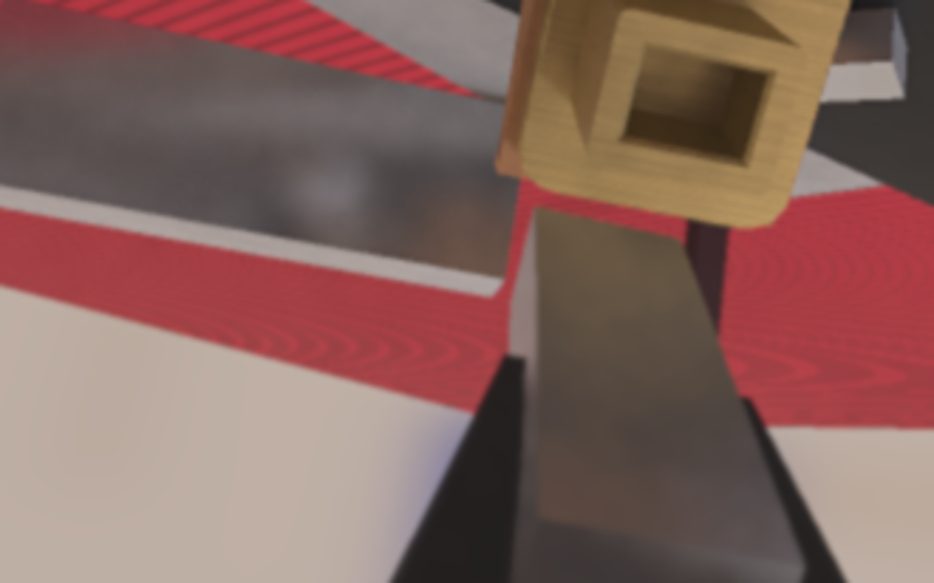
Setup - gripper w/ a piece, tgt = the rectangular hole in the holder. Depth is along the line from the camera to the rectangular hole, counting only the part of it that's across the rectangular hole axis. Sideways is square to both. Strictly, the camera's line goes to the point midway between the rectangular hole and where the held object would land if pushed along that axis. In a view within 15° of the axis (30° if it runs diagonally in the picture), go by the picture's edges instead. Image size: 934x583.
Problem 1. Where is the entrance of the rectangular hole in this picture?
(696, 106)
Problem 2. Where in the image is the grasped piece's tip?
(594, 270)
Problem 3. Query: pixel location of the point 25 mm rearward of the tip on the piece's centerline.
(605, 342)
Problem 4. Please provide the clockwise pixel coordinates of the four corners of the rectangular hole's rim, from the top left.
(646, 47), (770, 74), (744, 162), (623, 137)
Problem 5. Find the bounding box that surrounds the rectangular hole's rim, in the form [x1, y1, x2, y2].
[623, 47, 770, 162]
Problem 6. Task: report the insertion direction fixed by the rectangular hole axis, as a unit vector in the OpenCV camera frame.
[-0.11, -0.34, 0.93]
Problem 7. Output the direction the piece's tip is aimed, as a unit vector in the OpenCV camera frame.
[-0.07, -0.31, 0.95]
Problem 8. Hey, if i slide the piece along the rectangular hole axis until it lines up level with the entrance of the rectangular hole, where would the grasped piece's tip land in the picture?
(574, 184)
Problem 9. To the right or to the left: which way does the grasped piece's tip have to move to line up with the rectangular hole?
Right
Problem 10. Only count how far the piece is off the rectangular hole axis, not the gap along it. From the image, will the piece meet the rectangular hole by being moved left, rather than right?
No
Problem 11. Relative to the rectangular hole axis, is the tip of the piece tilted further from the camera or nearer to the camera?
Further
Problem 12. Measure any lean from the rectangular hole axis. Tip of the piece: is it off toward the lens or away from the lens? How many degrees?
Away from the lens, 2.9°
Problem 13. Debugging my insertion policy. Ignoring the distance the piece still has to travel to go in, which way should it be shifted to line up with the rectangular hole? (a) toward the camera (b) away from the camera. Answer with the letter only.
a
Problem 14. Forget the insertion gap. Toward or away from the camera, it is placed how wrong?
Too far away from the camera
